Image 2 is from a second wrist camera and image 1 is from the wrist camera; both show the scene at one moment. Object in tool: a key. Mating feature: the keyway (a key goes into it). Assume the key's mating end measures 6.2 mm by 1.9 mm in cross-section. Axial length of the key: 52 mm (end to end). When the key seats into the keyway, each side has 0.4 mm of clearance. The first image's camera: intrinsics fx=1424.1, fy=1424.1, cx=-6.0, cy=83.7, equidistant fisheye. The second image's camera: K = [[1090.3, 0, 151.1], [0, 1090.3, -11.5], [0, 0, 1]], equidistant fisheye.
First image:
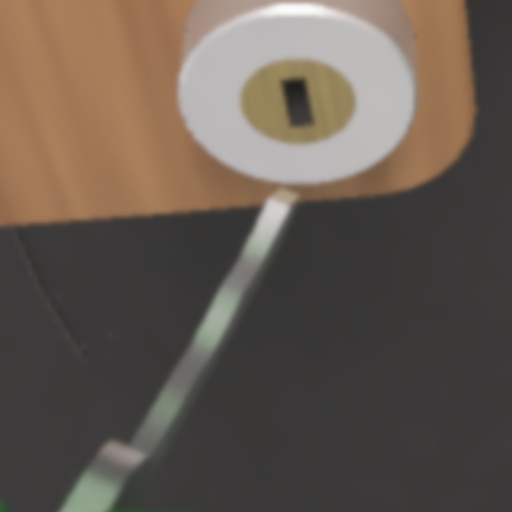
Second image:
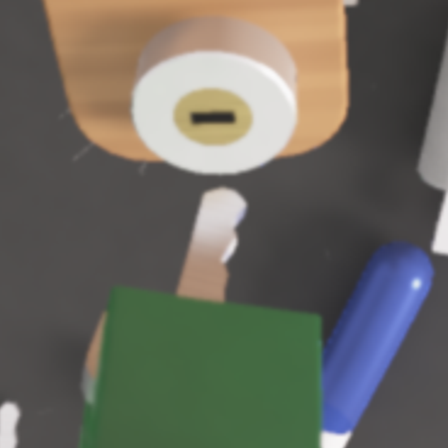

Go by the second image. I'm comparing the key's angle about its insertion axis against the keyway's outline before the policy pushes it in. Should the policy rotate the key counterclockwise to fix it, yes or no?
Yes.
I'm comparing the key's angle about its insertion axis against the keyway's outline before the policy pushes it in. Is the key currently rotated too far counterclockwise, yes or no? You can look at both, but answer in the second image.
No.
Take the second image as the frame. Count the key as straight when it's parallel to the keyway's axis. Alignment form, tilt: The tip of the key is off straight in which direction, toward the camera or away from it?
The tip is off straight by 21° away from the camera.
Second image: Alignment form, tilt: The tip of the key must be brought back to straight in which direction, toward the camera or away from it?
The tip must be brought back 21° toward the camera.
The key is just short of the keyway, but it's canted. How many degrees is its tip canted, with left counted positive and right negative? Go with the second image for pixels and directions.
-4°
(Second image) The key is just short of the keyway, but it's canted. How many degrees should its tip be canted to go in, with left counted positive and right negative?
+4°
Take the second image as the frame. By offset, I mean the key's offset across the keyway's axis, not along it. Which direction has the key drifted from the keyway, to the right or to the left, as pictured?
It has drifted to the right.
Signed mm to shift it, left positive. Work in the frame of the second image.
3 mm
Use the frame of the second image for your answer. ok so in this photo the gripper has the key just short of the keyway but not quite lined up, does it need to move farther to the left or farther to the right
farther to the left
